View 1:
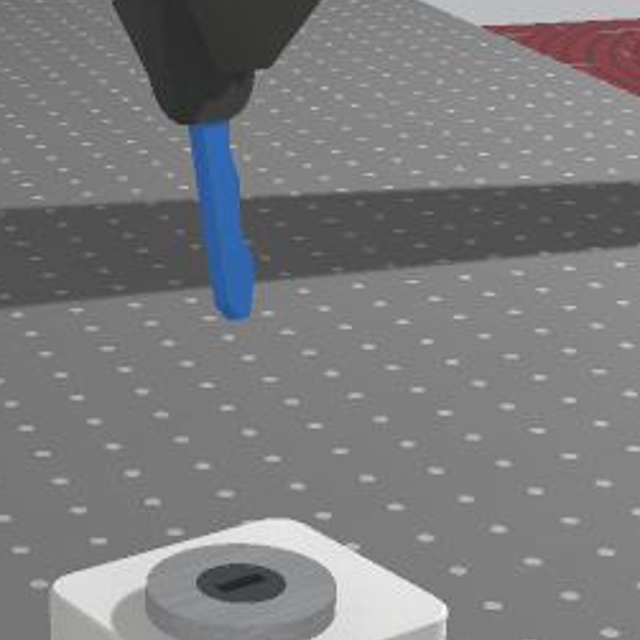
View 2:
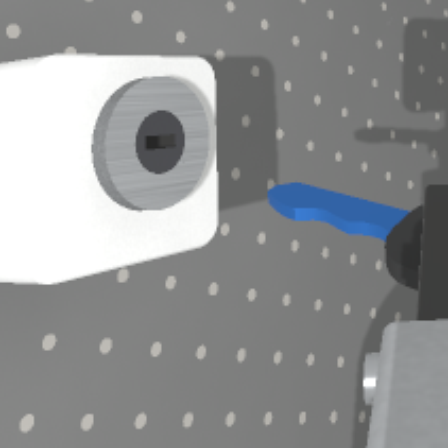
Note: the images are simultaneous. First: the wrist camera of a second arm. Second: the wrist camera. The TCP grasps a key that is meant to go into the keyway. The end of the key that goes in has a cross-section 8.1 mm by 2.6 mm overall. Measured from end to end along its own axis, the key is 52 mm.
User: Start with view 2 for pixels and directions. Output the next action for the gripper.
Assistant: Swing the key's rear end 13° toward the top of the picture and 3° nearer to the camera, pivoting on its tip. Roll it 20° clockwise, as seen from its rear end. Move the key 12 mm toward the top of the picture and 6 mm further from the camera. Then slide it straight in.
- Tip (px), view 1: (238, 318)
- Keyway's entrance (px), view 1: (241, 583)
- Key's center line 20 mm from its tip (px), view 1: (219, 186)
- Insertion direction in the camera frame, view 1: [-0.01, 0.90, 0.44]
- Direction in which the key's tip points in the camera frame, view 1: [0.15, 0.95, 0.27]
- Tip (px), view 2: (272, 194)
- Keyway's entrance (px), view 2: (160, 141)
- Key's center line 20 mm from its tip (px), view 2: (356, 217)
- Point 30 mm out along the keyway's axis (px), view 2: (261, 134)
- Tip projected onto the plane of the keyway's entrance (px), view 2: (136, 198)
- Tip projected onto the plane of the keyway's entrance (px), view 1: (232, 547)

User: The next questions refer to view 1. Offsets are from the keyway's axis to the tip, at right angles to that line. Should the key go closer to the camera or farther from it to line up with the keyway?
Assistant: Closer

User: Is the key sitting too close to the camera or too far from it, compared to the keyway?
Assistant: Too far
